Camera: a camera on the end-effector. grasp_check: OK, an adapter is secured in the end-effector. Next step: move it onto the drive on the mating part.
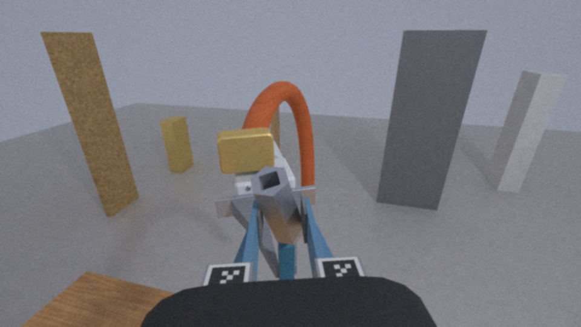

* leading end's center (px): (289, 230)
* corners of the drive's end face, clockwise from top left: (278, 237), (290, 235), (293, 244), (281, 246)
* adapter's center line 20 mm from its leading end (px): (282, 212)
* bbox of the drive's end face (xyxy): [278, 235, 293, 246]
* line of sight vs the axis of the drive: 44.2°
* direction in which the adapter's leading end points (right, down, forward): [0.21, 0.69, 0.69]
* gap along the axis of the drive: 8 mm
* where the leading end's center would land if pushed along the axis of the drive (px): (289, 240)

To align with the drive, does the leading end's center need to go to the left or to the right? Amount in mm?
2 mm left

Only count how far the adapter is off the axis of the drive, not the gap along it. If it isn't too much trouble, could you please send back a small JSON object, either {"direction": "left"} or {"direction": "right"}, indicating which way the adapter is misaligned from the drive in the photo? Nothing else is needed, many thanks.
{"direction": "right"}

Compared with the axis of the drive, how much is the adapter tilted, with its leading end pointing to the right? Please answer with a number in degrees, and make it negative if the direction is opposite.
12.5

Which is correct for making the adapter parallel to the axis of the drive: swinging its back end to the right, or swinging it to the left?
right

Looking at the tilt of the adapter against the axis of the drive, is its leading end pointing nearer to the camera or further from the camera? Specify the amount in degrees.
15.4° further

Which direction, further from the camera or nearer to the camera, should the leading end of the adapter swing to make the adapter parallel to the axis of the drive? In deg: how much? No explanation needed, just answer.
15.4° nearer
